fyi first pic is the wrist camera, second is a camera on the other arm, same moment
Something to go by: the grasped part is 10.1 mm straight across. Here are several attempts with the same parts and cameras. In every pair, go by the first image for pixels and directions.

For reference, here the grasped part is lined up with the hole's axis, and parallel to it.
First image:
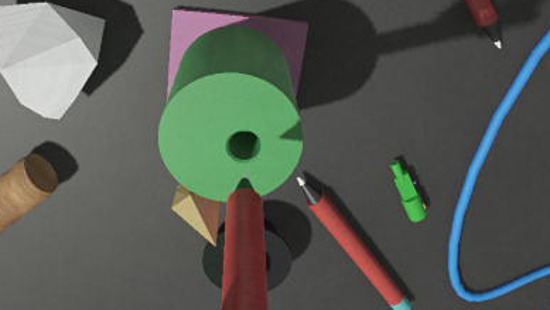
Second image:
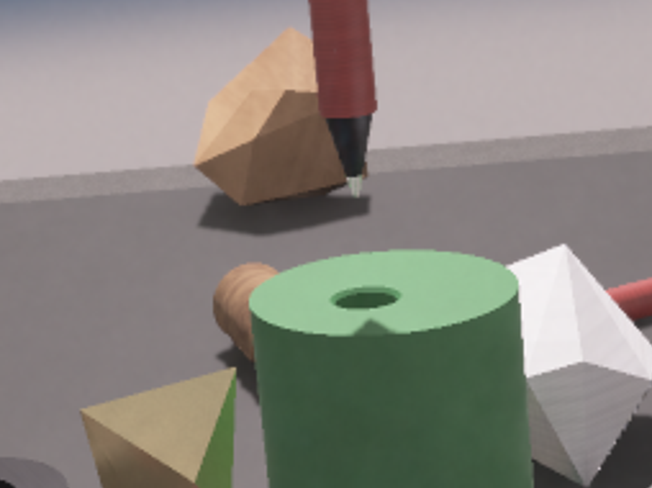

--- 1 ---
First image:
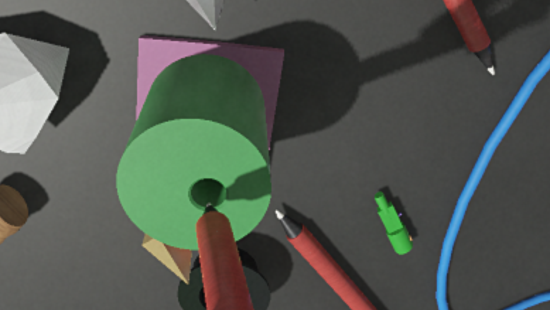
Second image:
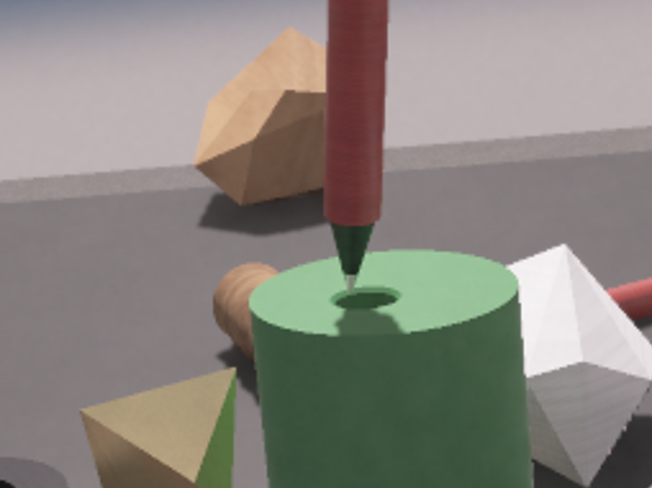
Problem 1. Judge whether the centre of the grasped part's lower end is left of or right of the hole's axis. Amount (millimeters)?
right, 0.4 mm
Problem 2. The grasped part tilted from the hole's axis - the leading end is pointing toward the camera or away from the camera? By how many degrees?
away, 10 deg
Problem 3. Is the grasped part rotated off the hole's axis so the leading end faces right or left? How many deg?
left, 7 deg
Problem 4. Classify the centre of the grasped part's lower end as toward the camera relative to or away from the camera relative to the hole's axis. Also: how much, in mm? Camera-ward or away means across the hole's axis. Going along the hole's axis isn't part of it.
away, 2.6 mm
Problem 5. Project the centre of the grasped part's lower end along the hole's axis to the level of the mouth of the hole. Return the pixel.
[208, 201]

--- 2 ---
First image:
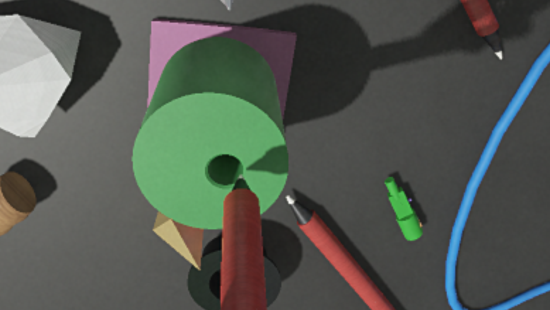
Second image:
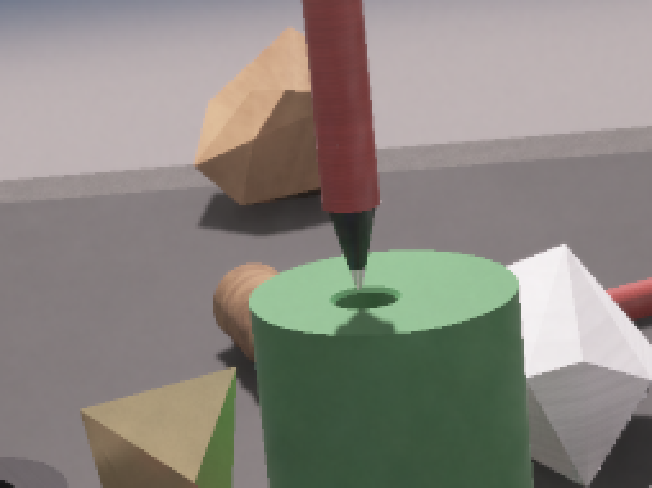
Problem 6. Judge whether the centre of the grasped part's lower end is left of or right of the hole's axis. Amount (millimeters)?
right, 4.7 mm
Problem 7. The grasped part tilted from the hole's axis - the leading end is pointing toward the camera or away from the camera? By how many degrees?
0 deg
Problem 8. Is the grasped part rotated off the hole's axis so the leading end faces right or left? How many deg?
0 deg
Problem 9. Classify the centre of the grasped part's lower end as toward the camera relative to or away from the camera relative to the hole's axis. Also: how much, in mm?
toward, 0.4 mm
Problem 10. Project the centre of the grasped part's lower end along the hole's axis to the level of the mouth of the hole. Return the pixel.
[240, 170]
